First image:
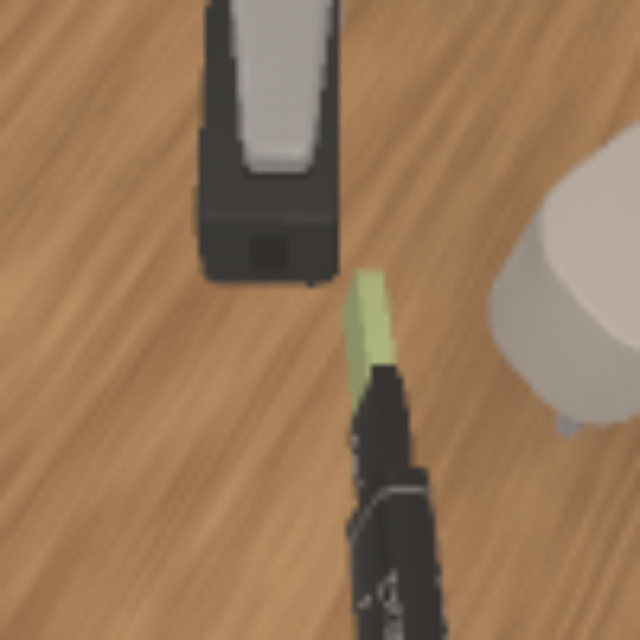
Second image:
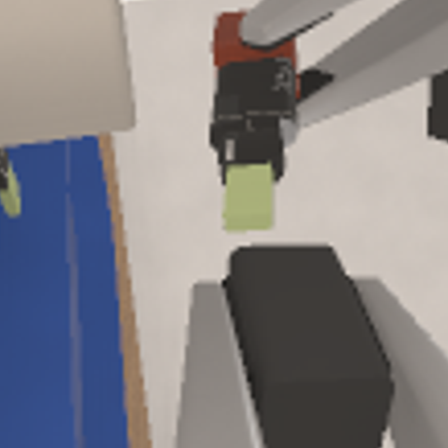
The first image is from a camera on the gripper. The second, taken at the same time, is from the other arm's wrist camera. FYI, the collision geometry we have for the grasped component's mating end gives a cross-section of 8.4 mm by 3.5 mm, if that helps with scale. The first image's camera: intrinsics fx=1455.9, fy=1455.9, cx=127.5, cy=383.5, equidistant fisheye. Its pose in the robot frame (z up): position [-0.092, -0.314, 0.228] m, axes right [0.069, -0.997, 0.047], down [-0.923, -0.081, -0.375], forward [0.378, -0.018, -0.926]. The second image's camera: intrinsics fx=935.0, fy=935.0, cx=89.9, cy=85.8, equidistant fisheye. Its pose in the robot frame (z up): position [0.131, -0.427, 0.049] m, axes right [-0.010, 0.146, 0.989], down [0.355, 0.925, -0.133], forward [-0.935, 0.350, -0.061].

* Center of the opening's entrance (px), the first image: (269, 255)
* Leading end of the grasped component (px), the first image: (361, 289)
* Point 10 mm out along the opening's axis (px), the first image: (266, 328)
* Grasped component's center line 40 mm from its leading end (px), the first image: (393, 572)
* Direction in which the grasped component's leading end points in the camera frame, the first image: [-0.01, -0.84, 0.54]
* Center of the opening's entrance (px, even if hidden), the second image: (278, 284)
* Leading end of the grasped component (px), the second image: (247, 223)
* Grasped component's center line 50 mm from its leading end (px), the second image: (255, 94)
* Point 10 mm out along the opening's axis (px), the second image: (268, 255)
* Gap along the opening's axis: 1 mm
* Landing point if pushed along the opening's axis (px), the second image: (249, 227)
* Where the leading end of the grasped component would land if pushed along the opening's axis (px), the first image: (361, 279)

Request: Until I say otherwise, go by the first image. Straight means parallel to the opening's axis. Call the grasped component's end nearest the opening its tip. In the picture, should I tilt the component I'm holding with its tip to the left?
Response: No

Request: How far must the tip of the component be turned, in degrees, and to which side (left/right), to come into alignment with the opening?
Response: 6 degrees, right

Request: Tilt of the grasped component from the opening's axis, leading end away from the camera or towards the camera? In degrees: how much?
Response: Away, 10°

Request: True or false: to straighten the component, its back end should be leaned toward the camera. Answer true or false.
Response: false

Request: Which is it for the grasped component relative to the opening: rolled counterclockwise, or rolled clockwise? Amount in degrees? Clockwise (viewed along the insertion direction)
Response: Clockwise, 12°

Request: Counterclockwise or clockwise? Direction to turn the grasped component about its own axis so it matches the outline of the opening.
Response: Counterclockwise

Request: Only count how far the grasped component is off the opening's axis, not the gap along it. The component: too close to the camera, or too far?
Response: Too far

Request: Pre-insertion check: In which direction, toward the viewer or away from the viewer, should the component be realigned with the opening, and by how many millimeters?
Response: Toward the viewer, 6 mm

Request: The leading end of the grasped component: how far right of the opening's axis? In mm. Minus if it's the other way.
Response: 12

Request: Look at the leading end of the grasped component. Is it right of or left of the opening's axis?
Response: Right

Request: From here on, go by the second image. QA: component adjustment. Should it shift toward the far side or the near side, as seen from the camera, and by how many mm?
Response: Far side, 13 mm

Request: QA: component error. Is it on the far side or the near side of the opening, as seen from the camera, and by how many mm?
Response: Near side, 13 mm

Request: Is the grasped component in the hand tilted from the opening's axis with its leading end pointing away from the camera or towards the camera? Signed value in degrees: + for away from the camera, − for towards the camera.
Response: 2
